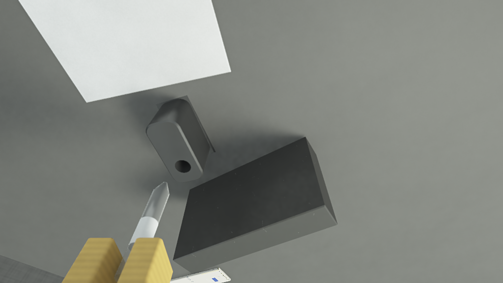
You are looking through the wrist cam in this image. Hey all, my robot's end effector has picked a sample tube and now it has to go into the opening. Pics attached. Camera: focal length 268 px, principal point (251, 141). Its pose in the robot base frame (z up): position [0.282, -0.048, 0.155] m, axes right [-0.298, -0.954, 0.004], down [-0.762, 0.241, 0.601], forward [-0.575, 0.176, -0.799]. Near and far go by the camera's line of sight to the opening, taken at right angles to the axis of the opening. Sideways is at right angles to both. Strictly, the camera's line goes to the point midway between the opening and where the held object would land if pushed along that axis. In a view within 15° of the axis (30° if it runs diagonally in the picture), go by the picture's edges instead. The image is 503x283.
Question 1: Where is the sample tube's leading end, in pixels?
(165, 183)

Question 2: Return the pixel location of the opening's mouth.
(182, 166)

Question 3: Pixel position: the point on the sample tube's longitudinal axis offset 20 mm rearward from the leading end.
(154, 209)

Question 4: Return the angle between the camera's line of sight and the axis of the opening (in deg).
40.7

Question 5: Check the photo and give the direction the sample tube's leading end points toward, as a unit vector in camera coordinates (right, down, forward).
[0.02, -0.56, 0.83]

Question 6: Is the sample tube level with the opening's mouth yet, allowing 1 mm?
No

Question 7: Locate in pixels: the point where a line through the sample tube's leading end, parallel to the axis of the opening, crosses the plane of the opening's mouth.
(171, 167)

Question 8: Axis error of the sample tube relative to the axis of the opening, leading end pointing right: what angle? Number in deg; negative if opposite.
-0.7

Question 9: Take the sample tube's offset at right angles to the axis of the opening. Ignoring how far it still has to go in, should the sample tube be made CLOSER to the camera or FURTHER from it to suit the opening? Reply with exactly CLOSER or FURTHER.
CLOSER

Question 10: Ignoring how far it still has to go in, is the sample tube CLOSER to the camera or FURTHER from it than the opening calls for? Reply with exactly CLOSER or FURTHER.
FURTHER

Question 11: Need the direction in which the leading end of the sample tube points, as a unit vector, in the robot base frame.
[-0.06, 0.00, -1.00]

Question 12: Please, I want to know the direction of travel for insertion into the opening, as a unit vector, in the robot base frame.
[-0.08, 0.00, -1.00]

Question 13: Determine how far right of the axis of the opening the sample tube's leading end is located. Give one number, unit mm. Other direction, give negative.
-6

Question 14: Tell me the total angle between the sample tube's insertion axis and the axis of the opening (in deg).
1.2
